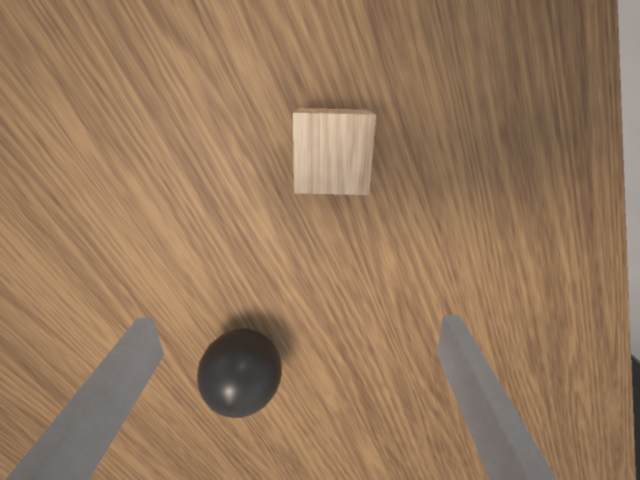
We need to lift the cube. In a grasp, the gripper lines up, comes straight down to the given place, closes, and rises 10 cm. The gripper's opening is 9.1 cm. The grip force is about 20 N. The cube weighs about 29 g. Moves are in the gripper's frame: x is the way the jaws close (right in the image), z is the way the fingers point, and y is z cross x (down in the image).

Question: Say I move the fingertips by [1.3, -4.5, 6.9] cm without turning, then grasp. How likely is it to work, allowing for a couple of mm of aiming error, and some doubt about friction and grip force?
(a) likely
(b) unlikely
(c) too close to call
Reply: c
